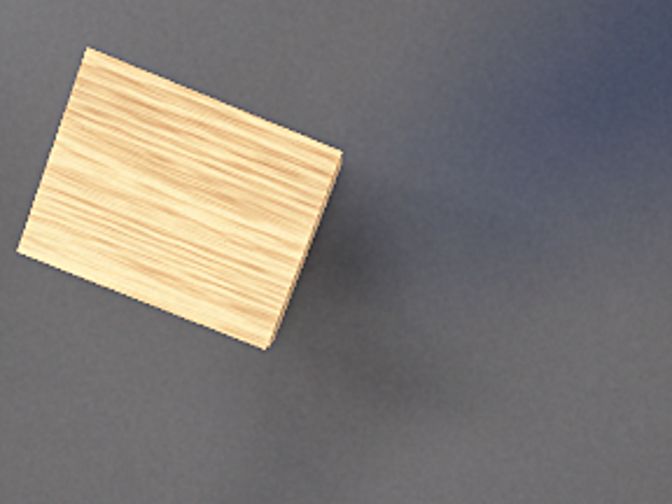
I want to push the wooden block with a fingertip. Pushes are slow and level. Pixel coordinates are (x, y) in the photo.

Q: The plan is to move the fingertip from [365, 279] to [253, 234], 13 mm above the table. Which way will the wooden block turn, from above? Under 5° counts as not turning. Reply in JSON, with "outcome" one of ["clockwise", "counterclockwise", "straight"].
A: {"outcome": "straight"}
